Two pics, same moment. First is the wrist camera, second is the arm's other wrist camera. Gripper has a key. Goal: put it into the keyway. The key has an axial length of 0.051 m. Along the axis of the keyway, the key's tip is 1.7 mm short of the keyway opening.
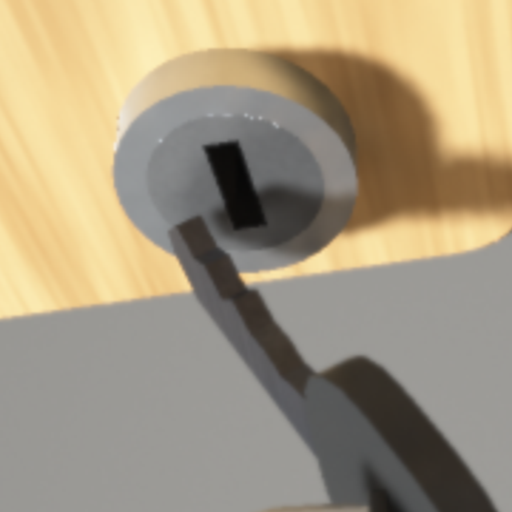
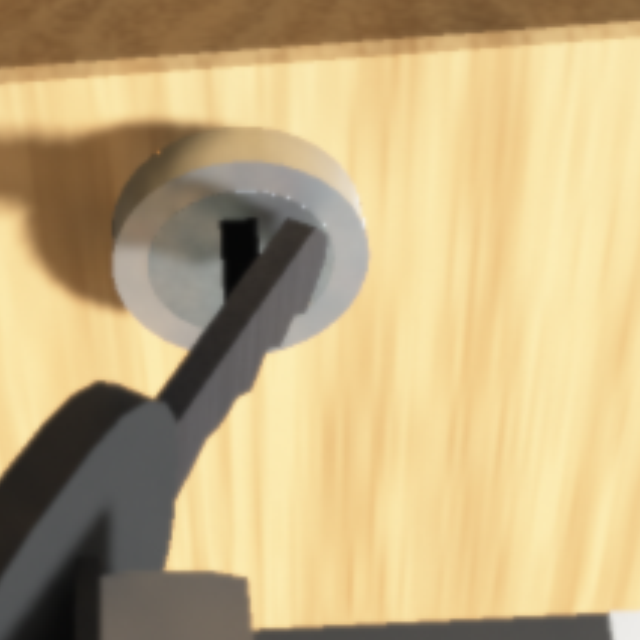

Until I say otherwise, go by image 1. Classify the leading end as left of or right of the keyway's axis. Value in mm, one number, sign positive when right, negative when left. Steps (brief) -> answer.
Leading end at [183, 237], keyway at [236, 186]
Gap along the axis ≈ 1.7 mm
Pushed straight in, it lands at [184, 223]
Its miss has a component of 49.7 px left
Scale that way ≈ 12.19 px/mm
Offset = 49.7 / 12.19 = 4.1 mm
So: -4.1

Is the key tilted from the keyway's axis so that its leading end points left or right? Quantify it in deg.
28° left

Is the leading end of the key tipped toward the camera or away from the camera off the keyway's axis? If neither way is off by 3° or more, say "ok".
away

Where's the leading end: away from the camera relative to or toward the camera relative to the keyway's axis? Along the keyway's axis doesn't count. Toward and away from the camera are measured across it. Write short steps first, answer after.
Image 1: leading end at [183, 237], keyway at [236, 186]
Image 2: leading end at [312, 243], keyway at [240, 264]
Let g be the gap along the axis, d the offset away from image 1's camera, and s the offset to the right in image 1
s ≈ -4.1 mm
In image 1 it looks 4.5 mm out along the axis: 0.67 g + 0.74 d + 0.02 s = 4.5
In image 2 it looks -1.0 mm out along the axis: 0.65 g - 0.7 d - 0.29 s = -1.0
Solving: g = 1.7 mm, d = 4.7 mm
So: away

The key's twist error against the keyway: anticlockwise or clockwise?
The twist error is clockwise.
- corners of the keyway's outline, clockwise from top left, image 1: [202, 144], [238, 139], [268, 225], [234, 230]
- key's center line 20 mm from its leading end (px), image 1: [297, 385]
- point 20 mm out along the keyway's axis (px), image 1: [226, 372]
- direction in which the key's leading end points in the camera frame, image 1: [-0.53, -0.69, 0.49]
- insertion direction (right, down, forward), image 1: [-0.05, -0.84, 0.54]
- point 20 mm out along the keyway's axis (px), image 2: [263, 461]
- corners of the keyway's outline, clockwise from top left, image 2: [219, 219], [258, 216], [261, 307], [223, 309]
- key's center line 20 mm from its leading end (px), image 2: [192, 416]
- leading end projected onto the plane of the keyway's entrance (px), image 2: [310, 229]

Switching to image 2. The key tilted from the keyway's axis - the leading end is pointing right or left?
right
